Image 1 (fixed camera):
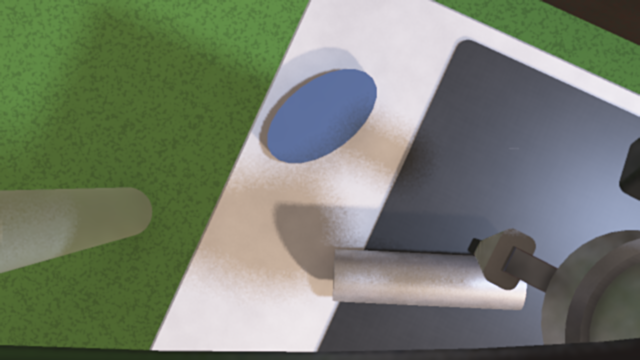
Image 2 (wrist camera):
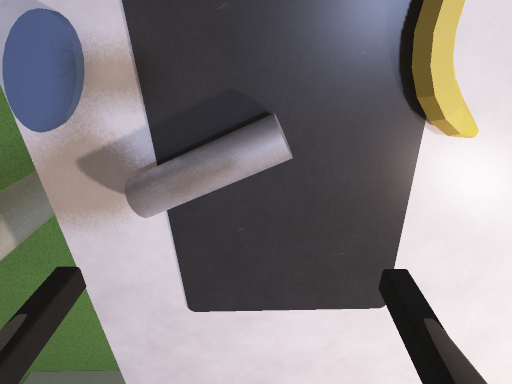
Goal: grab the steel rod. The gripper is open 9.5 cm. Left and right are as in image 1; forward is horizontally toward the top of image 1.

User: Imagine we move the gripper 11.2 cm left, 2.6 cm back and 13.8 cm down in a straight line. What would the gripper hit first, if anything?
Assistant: Nothing
